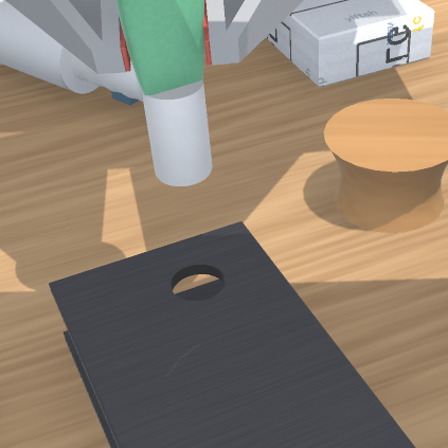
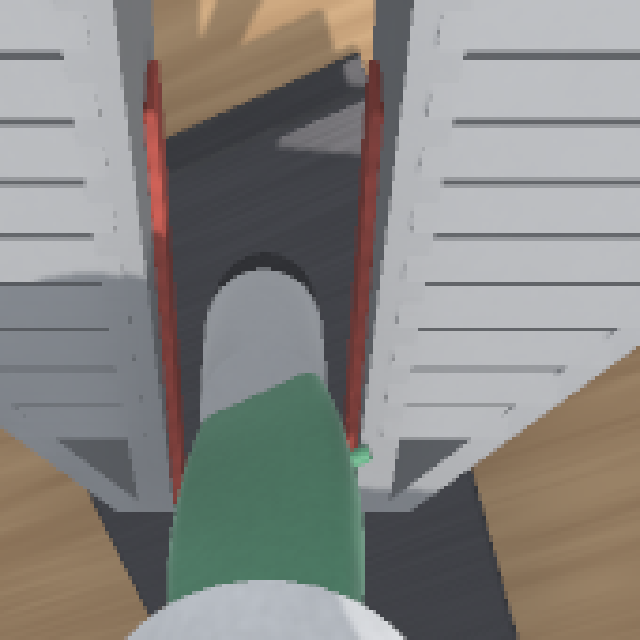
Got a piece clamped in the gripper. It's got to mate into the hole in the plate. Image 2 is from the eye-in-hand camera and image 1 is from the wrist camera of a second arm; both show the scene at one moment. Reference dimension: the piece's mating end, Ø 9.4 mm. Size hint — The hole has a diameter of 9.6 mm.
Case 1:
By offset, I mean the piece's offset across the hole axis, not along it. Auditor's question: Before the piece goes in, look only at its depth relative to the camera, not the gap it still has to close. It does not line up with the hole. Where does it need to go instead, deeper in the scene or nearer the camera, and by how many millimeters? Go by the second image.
Deeper in the scene, 5.2 mm
